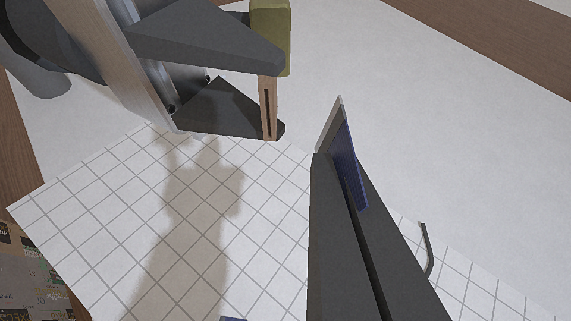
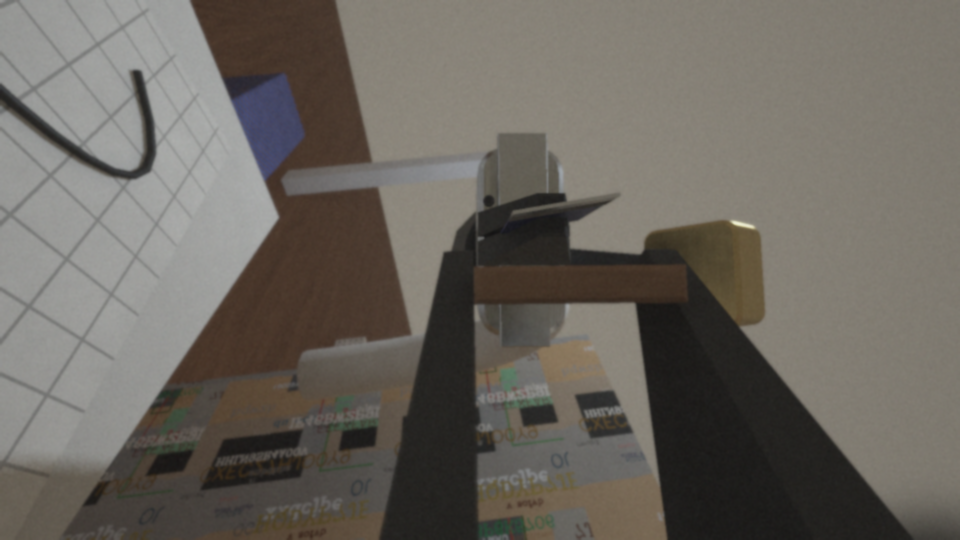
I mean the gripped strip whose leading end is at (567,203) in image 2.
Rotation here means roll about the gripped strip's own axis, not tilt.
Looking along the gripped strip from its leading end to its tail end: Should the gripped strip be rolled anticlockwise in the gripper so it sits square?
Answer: no
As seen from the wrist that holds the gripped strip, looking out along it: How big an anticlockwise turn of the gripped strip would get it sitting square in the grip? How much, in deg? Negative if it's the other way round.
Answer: 9.6
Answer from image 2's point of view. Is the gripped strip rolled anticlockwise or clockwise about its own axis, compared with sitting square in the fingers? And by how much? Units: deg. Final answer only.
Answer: anticlockwise, 9.6°
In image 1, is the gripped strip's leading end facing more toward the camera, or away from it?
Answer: away
